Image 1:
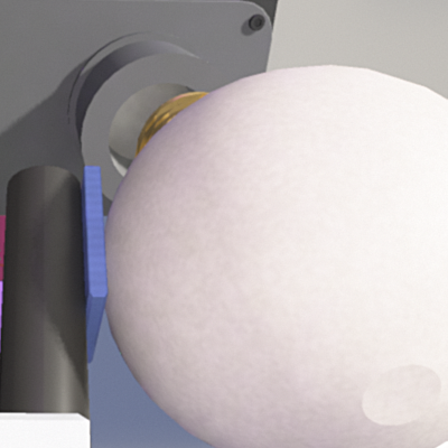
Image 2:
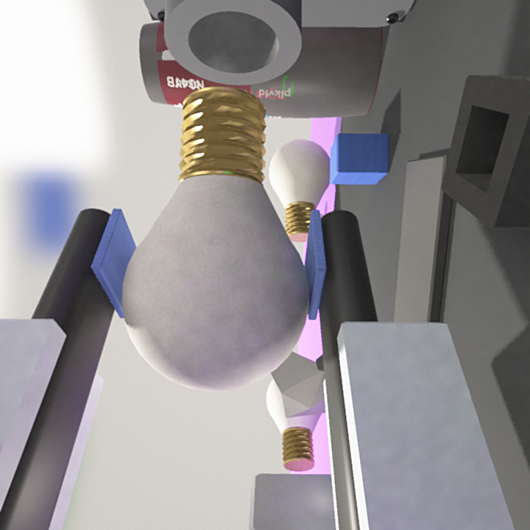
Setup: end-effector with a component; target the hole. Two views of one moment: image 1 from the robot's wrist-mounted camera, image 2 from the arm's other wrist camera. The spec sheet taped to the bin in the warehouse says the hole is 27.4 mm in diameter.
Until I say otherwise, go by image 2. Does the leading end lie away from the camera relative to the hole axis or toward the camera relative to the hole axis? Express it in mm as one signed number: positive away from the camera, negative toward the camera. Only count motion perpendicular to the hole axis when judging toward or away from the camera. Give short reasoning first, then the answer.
Image 2: leading end at (224, 108), hole at (233, 45)
Image 1: leading end at (191, 148), hole at (162, 138)
Let g be the gap along the axis, d the offset away from image 2's camera, and s the offset to the right in image 2
s ≈ -2.3 mm
In image 2 it looks 16.9 mm out along the axis: 0.81 g + 0.59 d + 0.01 s = 16.9
In image 1 it looks 5.6 mm out along the axis: 0.32 g - 0.65 d - 0.68 s = 5.6
Solving: g = 18.7 mm, d = 3.0 mm
Final answer: +3.0

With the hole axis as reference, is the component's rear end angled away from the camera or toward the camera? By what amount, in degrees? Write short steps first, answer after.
If it were straight, the component would be seen about 61° from end-on
It's seen about 61° from end-on
Its rear end leans 61 - 61 = 0°
Final answer: 0°

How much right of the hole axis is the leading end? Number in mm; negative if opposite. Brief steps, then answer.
Leading end at (224, 108), hole at (233, 45)
Gap along the axis ≈ 18.6 mm
Pushed straight in, it lands at (226, 52)
Its miss has a component of 7.5 px left
Scale that way ≈ 3.26 px/mm
Offset = 7.5 / 3.26 = 2.3 mm
Final answer: -2.3
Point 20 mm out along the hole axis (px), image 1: (179, 162)
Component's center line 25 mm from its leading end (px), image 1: (224, 186)
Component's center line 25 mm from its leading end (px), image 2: (222, 187)
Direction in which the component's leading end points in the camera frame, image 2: [0.02, -0.99, 0.12]
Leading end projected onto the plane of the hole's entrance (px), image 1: (174, 127)
